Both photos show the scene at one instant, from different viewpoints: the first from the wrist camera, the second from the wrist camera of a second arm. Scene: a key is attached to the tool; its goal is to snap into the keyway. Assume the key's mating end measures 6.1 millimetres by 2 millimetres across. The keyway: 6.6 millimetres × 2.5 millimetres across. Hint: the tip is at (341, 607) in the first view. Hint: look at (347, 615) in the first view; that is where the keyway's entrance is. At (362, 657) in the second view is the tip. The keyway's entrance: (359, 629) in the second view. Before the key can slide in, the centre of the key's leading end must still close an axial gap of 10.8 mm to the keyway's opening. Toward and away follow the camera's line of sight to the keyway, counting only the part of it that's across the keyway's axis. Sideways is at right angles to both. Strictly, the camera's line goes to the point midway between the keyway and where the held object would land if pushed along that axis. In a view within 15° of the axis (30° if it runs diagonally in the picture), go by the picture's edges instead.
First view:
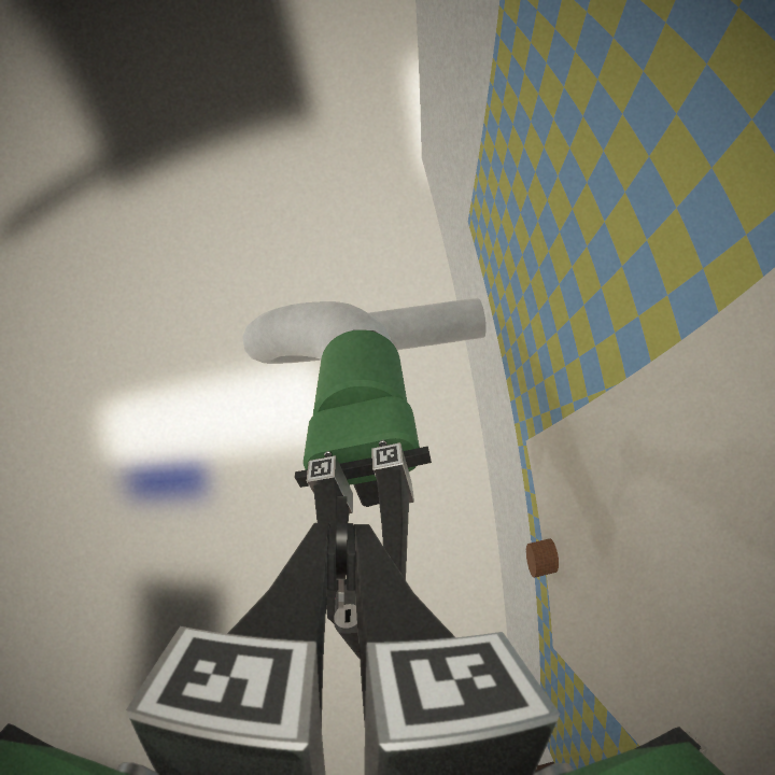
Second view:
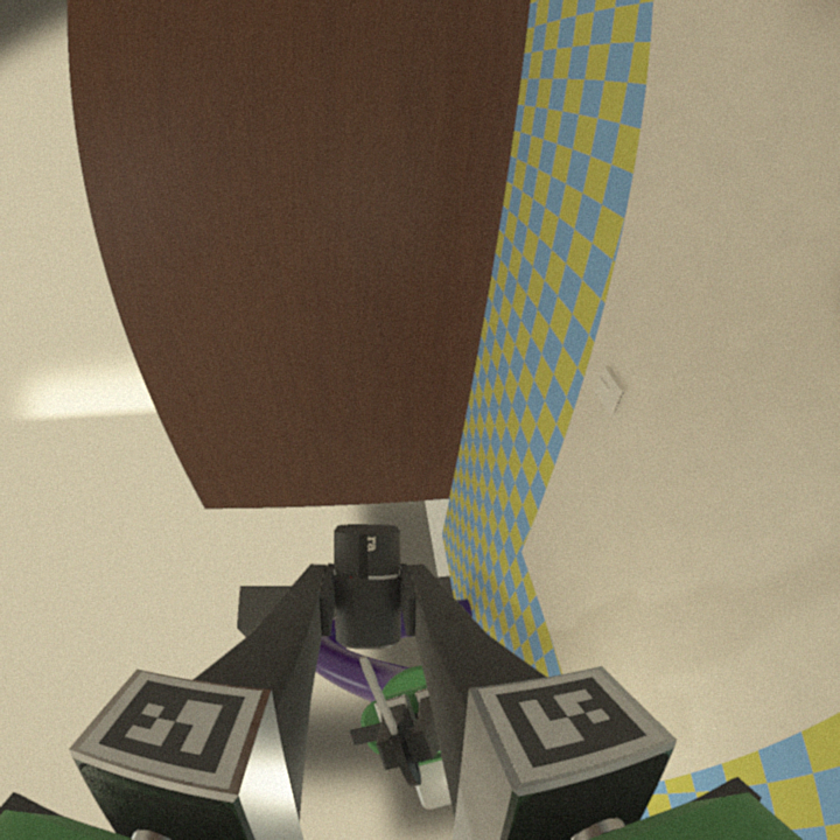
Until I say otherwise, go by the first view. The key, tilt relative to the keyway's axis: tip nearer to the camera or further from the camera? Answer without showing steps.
further
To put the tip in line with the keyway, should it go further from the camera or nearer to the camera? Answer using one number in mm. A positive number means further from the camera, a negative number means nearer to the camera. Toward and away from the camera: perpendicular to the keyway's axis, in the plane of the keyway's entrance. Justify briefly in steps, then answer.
The first view: tip at (341, 607), keyway at (347, 615)
The second view: tip at (362, 657), keyway at (359, 629)
Let g be the gap along the axis, d the offset away from the first view's camera, and s the offset to the right in the first view
s ≈ -0.2 mm
In the first view it looks 4.5 mm out along the axis: 0.56 g + 0.83 d = 4.5
In the second view it looks 9.5 mm out along the axis: 0.94 g + 0.3 d + 0.18 s = 9.5
Solving: g = 10.7 mm, d = -1.8 mm
Final answer: +1.8
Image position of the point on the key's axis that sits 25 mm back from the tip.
(341, 572)
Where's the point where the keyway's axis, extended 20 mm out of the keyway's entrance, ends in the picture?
(332, 592)
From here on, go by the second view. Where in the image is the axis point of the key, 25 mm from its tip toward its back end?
(387, 715)
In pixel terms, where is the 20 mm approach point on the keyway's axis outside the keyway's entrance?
(361, 683)
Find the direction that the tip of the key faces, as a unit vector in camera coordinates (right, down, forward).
[-0.31, -0.95, 0.09]
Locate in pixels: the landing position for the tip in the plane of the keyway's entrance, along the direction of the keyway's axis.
(361, 627)
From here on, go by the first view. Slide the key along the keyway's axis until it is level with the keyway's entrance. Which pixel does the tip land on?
(349, 619)
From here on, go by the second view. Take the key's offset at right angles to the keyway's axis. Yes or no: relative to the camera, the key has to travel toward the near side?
Yes
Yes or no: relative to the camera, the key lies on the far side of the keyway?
Yes
